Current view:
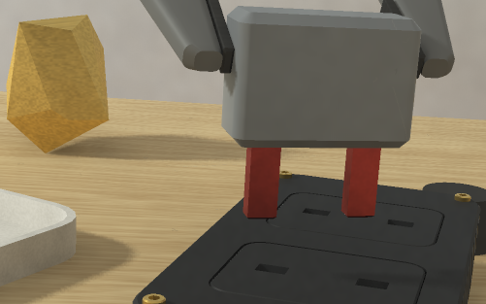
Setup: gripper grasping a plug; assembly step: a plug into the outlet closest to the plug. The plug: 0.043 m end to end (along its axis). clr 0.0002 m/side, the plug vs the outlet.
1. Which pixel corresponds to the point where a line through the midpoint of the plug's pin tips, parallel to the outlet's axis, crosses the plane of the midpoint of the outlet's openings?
[305, 269]
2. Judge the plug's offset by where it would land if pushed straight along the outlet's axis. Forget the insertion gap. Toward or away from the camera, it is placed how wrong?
Too far away from the camera
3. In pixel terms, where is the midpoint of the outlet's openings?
[321, 276]
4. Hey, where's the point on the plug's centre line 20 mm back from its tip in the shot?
[316, 124]
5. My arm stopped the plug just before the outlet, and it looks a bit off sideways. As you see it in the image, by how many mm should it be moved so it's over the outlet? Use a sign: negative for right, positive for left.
-3.7 mm
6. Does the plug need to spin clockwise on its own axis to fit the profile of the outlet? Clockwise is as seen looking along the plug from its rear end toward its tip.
yes
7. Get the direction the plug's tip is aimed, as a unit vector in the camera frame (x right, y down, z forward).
[-0.08, 0.95, 0.29]
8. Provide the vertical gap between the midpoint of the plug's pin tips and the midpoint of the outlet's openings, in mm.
12.1 mm
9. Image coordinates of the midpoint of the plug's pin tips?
[309, 216]
